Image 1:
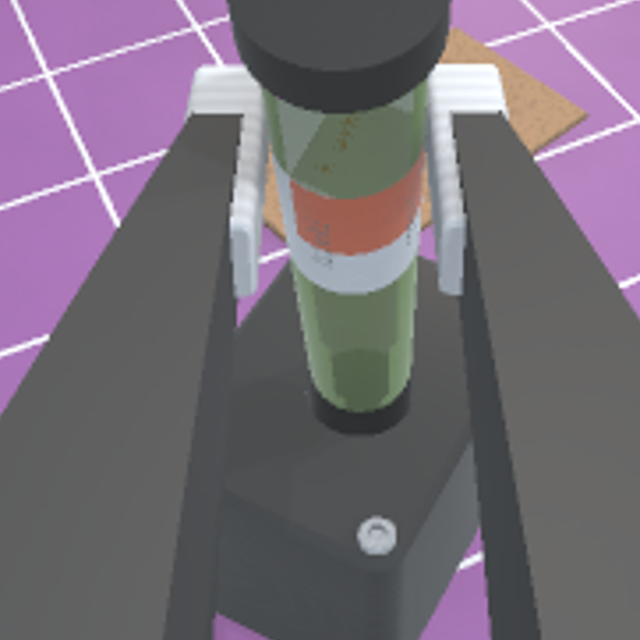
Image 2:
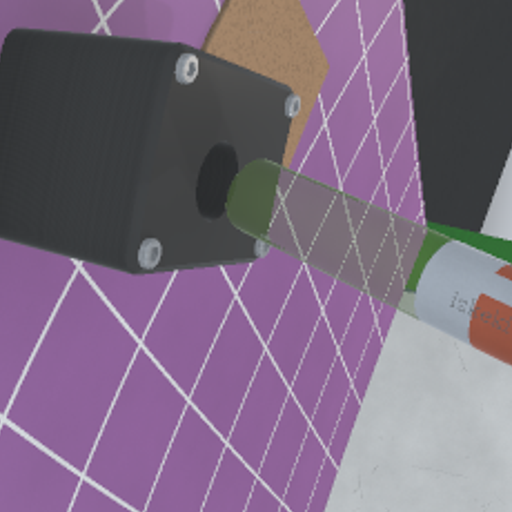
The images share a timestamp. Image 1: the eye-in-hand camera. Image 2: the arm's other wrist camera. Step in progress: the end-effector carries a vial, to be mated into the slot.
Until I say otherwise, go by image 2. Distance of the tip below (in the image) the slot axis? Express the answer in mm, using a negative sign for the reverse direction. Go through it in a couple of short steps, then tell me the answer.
Tip at (251, 193), slot at (217, 181)
Gap along the axis ≈ 11.4 mm
Pushed straight in, it lands at (212, 185)
Its miss has a component of 5.3 px toward the bottom of the picture
Scale that way ≈ 4.06 px/mm
Offset = 5.3 / 4.06 = 1.3 mm
Final answer: 1.3
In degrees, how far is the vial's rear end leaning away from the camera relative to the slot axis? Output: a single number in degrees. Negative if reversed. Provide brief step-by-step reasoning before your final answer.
If it were straight, the vial would be seen about 63° from end-on
It's seen about 47° from end-on
Its rear end leans 63 - 47 = 16° nearer to the camera, so its tip points further from the camera
Final answer: -16
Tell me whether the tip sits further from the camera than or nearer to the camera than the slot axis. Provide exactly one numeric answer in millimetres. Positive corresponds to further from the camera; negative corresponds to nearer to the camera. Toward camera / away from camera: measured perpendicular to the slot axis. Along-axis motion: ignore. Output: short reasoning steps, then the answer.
Image 2: tip at (251, 193), slot at (217, 181)
Image 1: tip at (360, 364), slot at (360, 391)
Let g be the gap along the axis, d the offset away from image 2's camera, and s the offset downward in image 2
s ≈ 1.3 mm
In image 2 it looks 9.0 mm out along the axis: 0.87 g + 0.49 d = 9.0
In image 1 it looks 0.1 mm across the axis (right is positive): 0.52 d + 0.86 s = 0.1
Solving: g = 11.4 mm, d = -2.0 mm
Final answer: -2.0
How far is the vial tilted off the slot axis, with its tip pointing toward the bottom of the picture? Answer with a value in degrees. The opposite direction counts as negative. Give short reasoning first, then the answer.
Tip at (251, 193)
50 mm back along its center line: (410, 267)
If it were straight, that would be at (445, 236)
The difference has a component of 36.3 px toward the bottom of the picture
At about 4.61 px/mm, that's 36.3 / 4.61 = 7.9 mm
Its rear end leans asin(7.9 / 50) = 9° that way, so its tip points toward the top of the picture
Final answer: -9
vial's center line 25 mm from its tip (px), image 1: (357, 316)
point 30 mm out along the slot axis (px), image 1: (359, 286)
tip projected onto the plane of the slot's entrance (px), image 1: (361, 401)
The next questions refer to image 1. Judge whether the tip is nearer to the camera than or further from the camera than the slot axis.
nearer
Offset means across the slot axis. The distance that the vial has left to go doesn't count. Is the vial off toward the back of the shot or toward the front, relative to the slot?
Toward the front
